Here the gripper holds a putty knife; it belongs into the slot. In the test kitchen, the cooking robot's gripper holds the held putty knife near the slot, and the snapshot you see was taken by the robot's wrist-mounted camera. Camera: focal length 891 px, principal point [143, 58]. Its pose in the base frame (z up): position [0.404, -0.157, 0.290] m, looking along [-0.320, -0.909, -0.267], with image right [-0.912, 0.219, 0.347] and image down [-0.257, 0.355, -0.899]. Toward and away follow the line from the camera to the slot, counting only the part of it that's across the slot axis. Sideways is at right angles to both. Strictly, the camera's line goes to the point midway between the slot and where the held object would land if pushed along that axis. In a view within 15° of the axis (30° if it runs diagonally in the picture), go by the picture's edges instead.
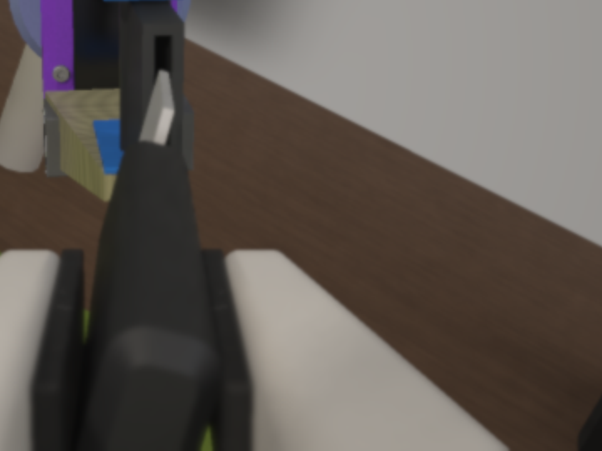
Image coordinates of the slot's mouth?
[162, 108]
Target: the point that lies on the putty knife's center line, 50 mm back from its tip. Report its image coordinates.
[142, 230]
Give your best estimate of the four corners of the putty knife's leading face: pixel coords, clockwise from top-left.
[151, 95], [155, 96], [134, 173], [130, 172]
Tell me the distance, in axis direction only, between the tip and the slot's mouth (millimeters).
12.8 mm
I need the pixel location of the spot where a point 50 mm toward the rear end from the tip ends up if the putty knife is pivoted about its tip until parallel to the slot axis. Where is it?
[195, 273]
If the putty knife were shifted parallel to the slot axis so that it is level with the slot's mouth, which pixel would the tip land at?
[134, 111]
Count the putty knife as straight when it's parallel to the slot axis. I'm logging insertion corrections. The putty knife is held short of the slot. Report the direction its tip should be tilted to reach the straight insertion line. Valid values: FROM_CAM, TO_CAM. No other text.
TO_CAM
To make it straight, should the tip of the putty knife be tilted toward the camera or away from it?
The tip should be tilted 10° toward the camera.
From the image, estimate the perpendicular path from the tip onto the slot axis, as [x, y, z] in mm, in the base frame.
[-5.2, 0.4, 2.4]
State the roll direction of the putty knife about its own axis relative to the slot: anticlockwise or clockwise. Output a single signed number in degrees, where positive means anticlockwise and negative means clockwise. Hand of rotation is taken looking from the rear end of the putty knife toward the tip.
-15
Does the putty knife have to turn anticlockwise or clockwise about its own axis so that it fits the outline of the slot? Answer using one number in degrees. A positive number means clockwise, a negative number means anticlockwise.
-15
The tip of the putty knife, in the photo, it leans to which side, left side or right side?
right
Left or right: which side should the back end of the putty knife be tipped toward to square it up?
Right
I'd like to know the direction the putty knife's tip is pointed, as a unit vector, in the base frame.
[-0.27, -0.95, -0.12]
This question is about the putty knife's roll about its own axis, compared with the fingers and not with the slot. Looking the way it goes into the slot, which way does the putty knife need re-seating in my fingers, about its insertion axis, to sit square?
Counterclockwise
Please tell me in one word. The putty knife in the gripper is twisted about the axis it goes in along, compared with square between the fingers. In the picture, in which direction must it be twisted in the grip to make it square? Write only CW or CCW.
CCW
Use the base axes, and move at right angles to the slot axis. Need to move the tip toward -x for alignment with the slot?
yes
